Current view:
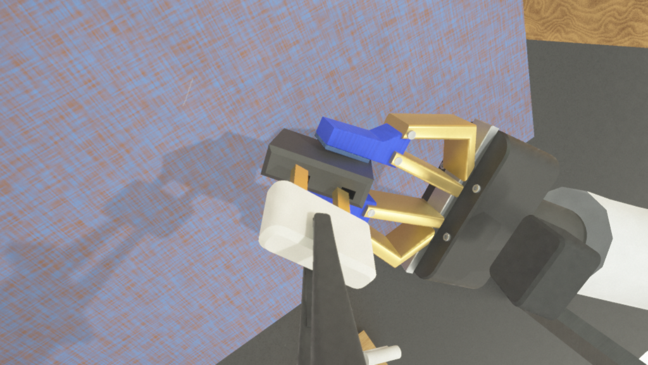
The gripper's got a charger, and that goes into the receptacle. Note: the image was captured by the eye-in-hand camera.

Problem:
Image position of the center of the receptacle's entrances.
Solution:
(324, 185)

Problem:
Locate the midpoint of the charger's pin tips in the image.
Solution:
(320, 181)

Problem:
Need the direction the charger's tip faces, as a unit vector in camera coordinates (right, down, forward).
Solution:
[0.00, -0.62, 0.79]

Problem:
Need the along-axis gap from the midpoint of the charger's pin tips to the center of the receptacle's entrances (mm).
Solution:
3.8 mm

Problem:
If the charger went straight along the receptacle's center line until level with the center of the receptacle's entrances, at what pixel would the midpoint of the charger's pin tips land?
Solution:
(321, 178)

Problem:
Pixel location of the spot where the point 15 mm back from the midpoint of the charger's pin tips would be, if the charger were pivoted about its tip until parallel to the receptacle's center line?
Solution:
(317, 193)

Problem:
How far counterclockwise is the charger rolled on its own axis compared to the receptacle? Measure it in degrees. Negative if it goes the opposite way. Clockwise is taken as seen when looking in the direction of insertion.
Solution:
-17

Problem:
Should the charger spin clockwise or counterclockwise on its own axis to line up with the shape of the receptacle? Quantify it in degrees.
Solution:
counterclockwise, 17°

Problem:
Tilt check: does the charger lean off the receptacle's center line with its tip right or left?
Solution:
left

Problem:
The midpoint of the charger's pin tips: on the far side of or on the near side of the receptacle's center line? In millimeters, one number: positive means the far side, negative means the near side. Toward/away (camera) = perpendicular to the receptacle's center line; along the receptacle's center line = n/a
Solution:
-3.0

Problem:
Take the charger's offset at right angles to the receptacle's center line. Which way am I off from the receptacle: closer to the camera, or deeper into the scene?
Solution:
Closer to the camera.

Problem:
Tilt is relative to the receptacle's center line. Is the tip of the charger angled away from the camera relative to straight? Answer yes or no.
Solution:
no

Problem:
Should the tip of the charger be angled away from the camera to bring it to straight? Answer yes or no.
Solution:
yes

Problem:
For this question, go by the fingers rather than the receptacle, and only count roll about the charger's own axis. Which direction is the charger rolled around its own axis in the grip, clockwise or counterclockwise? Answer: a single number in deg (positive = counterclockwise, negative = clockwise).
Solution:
-24

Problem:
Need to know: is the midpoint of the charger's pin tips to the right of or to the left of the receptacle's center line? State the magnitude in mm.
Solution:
left, 2.4 mm

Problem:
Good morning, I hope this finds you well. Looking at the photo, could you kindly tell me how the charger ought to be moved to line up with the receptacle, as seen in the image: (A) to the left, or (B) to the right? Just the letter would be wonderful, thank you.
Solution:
B
